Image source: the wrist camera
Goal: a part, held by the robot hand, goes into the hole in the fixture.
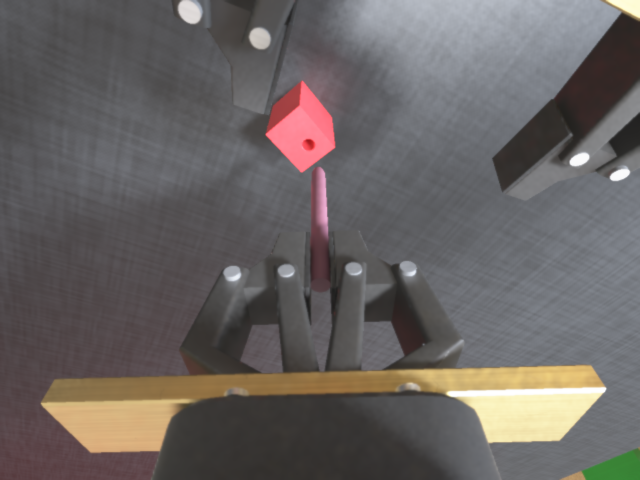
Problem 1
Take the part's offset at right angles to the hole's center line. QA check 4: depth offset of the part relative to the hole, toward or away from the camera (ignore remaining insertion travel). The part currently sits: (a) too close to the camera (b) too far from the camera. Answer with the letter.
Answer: a

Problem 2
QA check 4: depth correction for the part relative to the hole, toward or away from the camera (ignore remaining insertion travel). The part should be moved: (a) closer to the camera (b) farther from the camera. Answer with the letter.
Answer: b

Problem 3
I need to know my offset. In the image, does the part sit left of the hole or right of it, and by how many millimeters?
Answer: Right of it, 4.9 mm

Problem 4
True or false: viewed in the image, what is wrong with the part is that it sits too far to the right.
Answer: True

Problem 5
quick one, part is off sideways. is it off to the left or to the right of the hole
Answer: to the right
